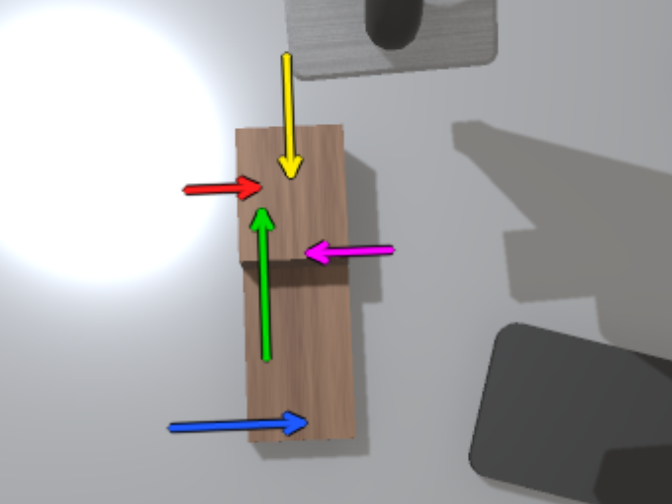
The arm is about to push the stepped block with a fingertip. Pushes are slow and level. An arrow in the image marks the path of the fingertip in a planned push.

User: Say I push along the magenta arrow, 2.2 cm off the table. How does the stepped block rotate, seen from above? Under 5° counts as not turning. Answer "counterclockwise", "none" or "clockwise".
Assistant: none
